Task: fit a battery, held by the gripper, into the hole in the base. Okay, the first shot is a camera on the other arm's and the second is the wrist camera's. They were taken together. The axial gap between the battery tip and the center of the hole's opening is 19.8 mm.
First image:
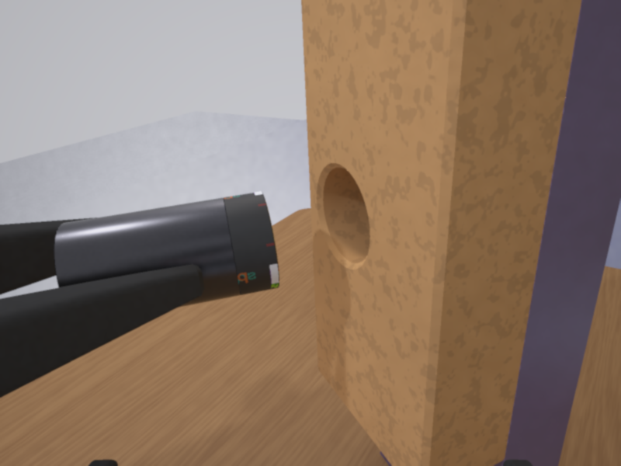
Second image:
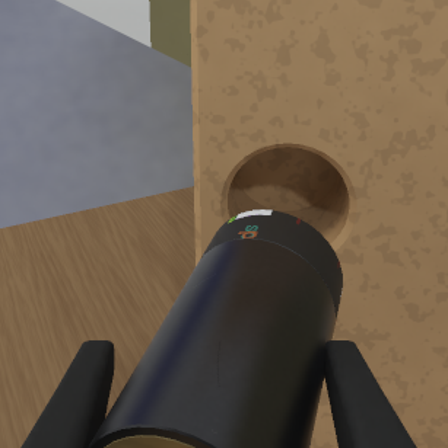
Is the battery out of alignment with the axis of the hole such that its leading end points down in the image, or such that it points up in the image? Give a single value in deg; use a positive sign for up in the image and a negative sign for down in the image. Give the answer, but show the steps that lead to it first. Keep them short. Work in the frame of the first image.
Leading end at (270,239)
50 mm back along its center line: (73,274)
If it were straight, that would be at (66,288)
The difference has a component of 12.2 px up in the image
At about 4.2 px/mm, that's 12.2 / 4.2 = 2.9 mm
Its back end leans asin(2.9 / 50) = 3° that way, so its leading end points down in the image
Answer: -3
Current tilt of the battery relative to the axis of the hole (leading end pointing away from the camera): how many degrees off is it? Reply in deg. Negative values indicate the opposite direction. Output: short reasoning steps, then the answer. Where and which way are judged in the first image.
If it were straight, the battery would be seen about 72° from end-on
It's seen about 85° from end-on
Its back end leans 85 - 72 = 13° farther from the camera, so its leading end points closer to the camera
Answer: -13
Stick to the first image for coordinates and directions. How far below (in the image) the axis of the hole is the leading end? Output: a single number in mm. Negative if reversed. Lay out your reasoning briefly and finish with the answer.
Leading end at (270,239), hole at (341,216)
Gap along the axis ≈ 19.8 mm
Pushed straight in, it lands at (335,223)
Its miss has a component of 5.6 px down in the image
Scale that way ≈ 3.6 px/mm
Offset = 5.6 / 3.6 = 1.6 mm
Answer: 1.6
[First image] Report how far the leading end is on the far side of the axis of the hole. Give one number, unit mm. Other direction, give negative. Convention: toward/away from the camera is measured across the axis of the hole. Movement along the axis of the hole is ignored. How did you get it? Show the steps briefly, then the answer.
The first image: leading end at (270,239), hole at (341,216)
The second image: leading end at (273,270), hole at (288,206)
Let g be the gap along the axis, d the offset away from the first image's camera, and s the offset downward in the first image
s ≈ 1.6 mm
In the first image it looks 19.6 mm out along the axis: 0.9 g + 0.44 d = 19.6
In the second image it looks -3.2 mm across the axis (right is positive): -0.92 d + 0.39 s = -3.2
Solving: g = 19.7 mm, d = 4.2 mm
Answer: 4.2
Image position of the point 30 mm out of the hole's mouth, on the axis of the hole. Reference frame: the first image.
(236,241)
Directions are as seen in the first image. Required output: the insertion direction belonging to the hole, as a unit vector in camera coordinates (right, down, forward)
[0.90, -0.22, 0.38]
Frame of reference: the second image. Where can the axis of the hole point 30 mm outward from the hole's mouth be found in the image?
(291,287)
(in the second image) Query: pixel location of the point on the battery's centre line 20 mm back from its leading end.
(245,343)
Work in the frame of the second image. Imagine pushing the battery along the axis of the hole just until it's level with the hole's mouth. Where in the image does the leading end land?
(273,219)
